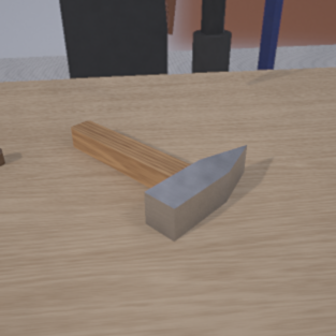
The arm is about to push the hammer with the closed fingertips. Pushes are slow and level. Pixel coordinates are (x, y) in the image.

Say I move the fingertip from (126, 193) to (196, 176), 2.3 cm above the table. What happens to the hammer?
It slides, and turns counterclockwise by about 10° (seen from above).
